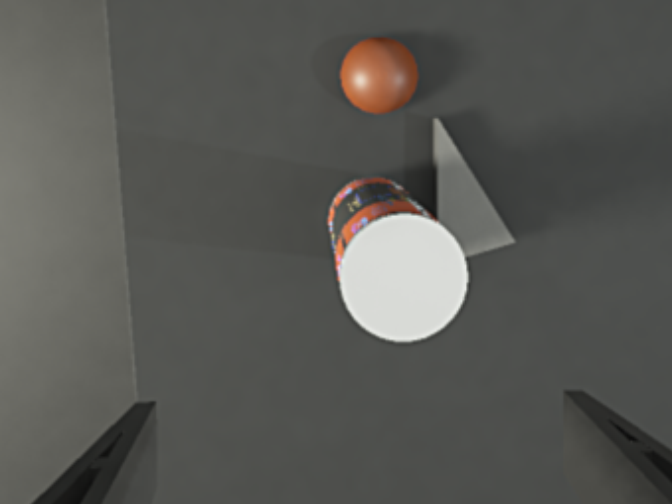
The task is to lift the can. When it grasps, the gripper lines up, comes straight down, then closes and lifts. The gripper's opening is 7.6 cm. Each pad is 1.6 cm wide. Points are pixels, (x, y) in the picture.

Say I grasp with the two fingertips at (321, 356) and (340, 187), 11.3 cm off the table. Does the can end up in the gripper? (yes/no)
no
